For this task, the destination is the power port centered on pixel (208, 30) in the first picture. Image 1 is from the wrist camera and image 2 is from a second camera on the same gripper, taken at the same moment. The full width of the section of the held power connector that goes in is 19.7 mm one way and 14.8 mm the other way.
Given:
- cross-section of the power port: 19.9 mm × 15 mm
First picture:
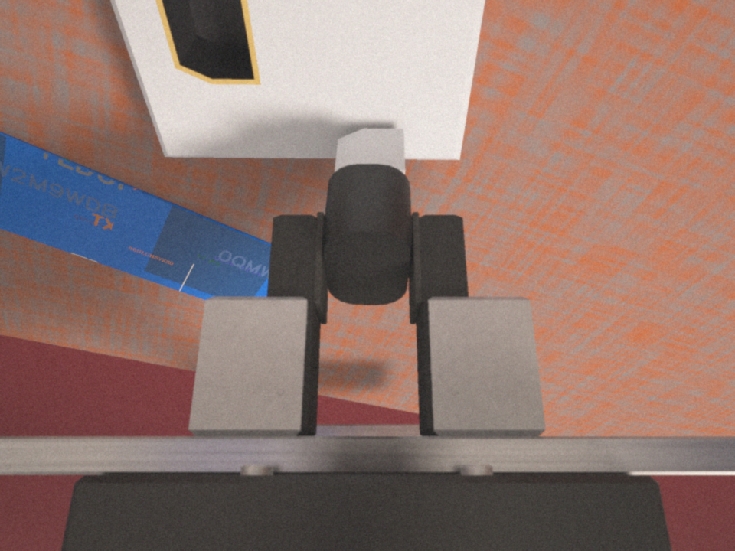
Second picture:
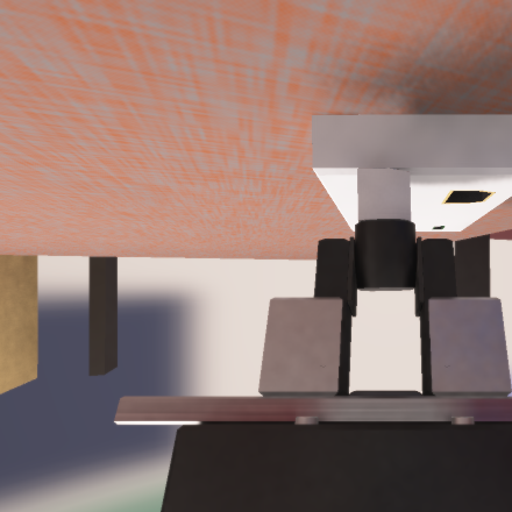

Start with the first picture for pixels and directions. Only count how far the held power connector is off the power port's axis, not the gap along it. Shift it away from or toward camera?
Toward

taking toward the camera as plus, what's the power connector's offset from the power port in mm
-19 mm

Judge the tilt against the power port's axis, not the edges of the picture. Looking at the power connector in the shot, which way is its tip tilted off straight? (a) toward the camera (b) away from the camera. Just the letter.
a

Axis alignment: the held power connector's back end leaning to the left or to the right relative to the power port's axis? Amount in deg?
0°

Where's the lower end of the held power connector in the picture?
[370, 163]

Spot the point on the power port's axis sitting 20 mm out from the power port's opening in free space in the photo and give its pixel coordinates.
[181, 78]

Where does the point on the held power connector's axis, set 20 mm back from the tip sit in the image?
[368, 223]

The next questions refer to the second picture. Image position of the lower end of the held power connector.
[384, 180]

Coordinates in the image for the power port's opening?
[467, 197]

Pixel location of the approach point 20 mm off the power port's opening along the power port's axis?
[468, 249]

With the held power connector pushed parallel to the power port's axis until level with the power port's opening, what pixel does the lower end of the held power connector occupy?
[384, 174]

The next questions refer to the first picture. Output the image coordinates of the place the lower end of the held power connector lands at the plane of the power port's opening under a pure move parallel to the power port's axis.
[370, 159]
